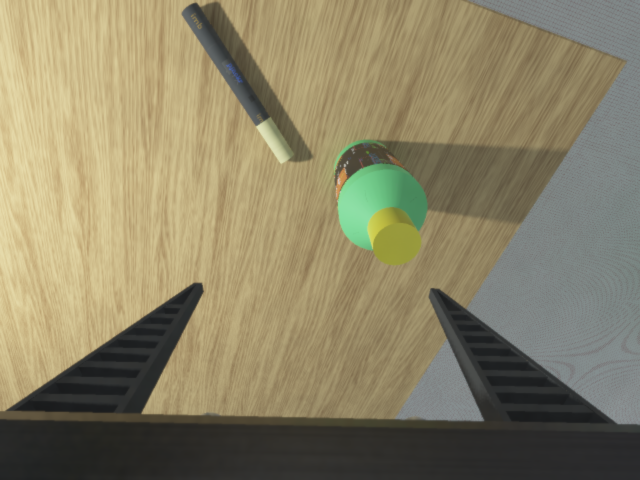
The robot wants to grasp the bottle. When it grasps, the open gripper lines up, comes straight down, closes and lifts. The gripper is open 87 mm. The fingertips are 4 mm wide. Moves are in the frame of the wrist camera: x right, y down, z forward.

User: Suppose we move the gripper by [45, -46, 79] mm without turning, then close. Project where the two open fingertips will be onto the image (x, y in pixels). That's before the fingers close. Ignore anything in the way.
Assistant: [320, 195] and [456, 198]

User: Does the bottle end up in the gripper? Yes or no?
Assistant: No

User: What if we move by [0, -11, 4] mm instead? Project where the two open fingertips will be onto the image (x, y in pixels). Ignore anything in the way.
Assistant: [207, 258] and [426, 263]

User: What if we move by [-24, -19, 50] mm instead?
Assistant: [193, 237] and [353, 241]
